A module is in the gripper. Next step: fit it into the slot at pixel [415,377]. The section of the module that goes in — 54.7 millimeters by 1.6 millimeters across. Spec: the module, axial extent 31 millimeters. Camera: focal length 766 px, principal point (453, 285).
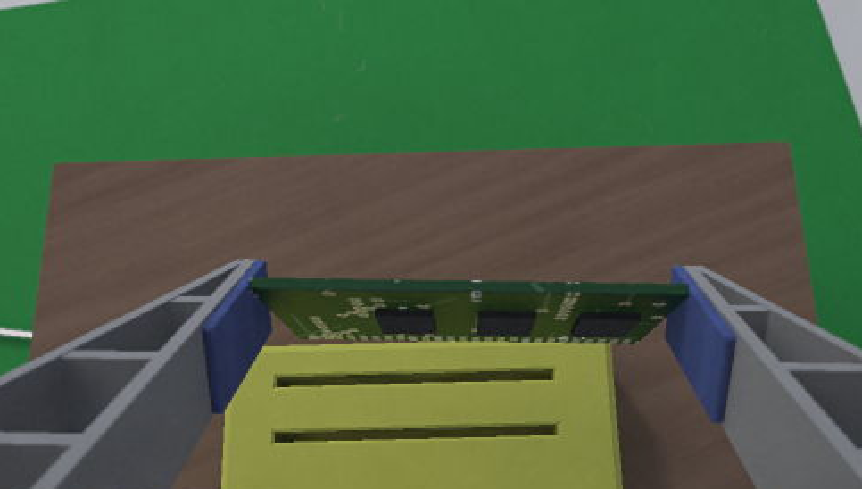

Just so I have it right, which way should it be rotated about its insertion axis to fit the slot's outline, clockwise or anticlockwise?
Anticlockwise
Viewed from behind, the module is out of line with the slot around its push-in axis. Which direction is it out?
Clockwise
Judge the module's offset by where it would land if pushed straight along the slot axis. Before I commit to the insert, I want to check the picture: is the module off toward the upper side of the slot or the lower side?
It's off toward the upper side in the picture.
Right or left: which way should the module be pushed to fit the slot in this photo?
It should be pushed to the left.
